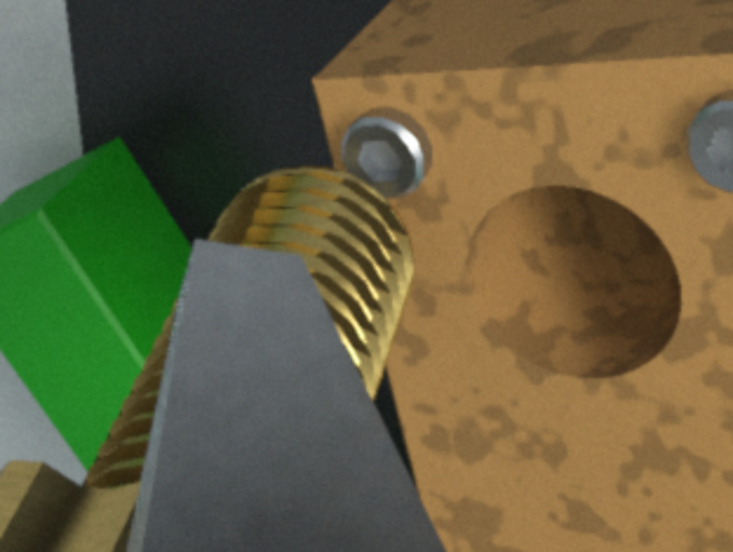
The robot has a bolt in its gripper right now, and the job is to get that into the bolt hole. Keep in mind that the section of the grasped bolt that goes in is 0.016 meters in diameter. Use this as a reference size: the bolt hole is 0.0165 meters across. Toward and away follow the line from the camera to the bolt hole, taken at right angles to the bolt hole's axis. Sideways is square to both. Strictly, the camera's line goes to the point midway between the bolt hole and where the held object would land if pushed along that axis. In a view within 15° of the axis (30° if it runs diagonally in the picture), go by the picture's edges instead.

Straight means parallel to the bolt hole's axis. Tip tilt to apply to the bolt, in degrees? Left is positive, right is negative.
-11°

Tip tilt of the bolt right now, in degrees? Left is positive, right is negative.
+11°

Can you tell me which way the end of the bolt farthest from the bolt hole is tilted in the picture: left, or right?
Right

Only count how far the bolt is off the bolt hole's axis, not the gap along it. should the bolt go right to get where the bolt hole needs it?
yes

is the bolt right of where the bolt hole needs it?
no

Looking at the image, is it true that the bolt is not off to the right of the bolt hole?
Yes

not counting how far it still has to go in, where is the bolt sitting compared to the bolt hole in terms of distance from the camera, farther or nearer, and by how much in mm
farther, 9.5 mm

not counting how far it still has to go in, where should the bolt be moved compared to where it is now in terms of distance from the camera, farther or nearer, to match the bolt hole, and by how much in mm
nearer, 9.5 mm

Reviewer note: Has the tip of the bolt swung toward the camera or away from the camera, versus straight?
The tip has swung 10° away from the camera.

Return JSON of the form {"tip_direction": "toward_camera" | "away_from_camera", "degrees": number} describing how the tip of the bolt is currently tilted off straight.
{"tip_direction": "away_from_camera", "degrees": 10}

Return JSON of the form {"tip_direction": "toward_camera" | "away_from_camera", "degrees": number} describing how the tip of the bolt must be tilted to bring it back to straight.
{"tip_direction": "toward_camera", "degrees": 10}
